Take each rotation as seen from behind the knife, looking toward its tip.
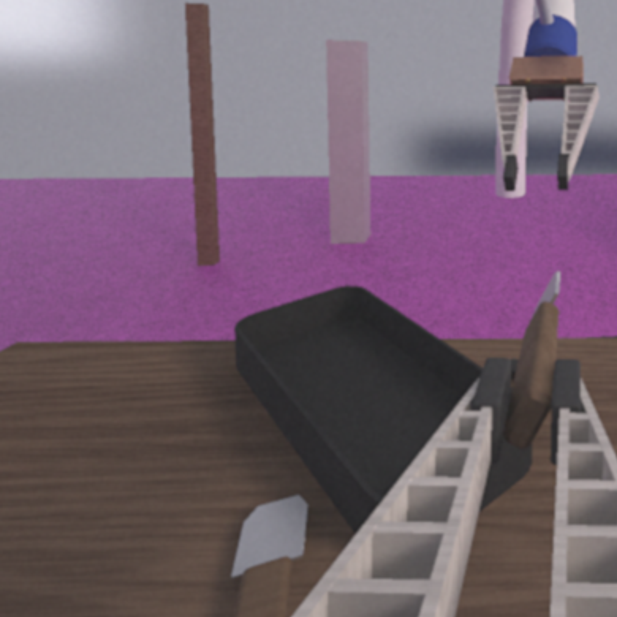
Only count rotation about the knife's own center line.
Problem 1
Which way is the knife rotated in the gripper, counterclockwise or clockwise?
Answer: clockwise
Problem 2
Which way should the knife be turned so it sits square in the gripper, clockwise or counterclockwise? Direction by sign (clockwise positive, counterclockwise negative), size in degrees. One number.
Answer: -27
